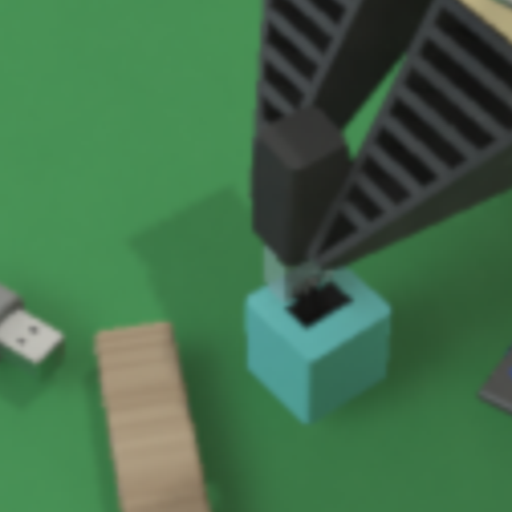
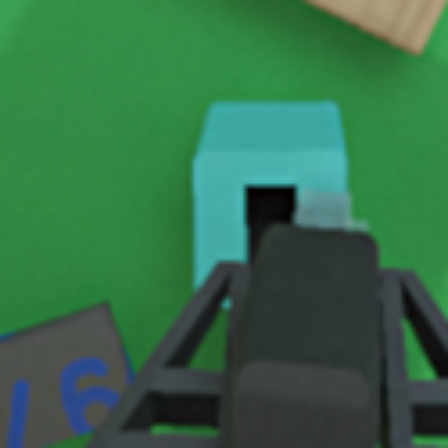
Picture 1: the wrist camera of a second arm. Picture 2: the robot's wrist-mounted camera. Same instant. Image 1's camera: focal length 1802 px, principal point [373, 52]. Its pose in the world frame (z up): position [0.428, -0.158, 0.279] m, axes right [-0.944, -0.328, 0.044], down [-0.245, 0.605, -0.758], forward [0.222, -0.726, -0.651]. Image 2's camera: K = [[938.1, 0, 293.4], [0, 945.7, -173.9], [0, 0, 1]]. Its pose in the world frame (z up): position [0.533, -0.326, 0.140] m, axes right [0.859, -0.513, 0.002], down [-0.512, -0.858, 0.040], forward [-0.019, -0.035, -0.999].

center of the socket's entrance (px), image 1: [318, 304]
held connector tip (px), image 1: [298, 279]
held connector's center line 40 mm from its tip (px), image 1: [302, 144]
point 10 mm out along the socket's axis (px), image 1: [320, 269]
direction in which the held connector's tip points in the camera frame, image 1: [-0.05, 0.69, 0.72]
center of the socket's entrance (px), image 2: [270, 228]
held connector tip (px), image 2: [324, 235]
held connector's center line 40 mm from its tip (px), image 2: [302, 423]
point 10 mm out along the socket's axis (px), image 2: [269, 267]
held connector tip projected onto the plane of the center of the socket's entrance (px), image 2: [324, 233]
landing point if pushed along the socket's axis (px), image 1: [298, 281]
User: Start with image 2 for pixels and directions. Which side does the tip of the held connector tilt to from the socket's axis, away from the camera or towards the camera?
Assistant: away
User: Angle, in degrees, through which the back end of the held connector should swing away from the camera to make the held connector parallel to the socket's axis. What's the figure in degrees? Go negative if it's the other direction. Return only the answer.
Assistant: +3.5
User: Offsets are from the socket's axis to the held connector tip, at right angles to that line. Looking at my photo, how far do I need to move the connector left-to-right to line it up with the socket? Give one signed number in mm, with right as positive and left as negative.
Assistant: -7.0 mm
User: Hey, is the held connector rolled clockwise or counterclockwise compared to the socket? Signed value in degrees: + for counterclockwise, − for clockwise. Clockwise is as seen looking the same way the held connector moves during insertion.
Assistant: -3.3
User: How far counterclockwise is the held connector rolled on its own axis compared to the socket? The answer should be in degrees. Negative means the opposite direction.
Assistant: -3.3
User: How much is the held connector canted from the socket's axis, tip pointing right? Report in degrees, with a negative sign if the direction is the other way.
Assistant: +4.7
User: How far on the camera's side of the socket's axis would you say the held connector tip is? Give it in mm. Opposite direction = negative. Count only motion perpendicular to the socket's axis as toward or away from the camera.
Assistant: -0.6
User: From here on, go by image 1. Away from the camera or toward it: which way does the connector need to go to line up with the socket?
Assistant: toward
